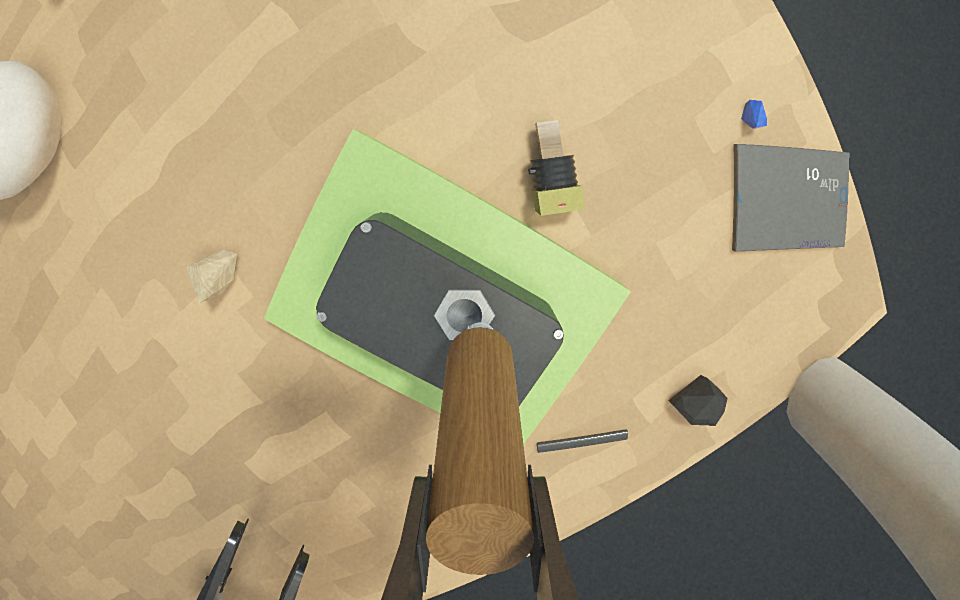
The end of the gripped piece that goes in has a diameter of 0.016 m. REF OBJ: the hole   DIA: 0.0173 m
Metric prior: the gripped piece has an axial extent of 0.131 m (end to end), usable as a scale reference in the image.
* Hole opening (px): (464, 315)
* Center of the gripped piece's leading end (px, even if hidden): (480, 337)
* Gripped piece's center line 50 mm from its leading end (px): (480, 385)
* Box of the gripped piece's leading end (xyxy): [465, 322, 495, 350]
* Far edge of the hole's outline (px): (464, 332)
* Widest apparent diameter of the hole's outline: 36 px
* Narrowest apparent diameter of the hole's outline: 34 px
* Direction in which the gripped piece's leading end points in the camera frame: [0.00, -0.30, 0.95]
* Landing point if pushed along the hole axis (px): (479, 332)
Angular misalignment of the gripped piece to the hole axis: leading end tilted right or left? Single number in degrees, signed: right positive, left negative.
2
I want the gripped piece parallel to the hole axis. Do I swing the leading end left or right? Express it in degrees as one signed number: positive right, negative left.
-2
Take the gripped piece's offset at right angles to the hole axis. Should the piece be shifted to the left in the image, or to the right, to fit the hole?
It should be shifted to the left.
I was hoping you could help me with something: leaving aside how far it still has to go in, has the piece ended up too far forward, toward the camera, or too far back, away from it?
back
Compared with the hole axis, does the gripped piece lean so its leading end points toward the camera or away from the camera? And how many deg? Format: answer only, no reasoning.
0°
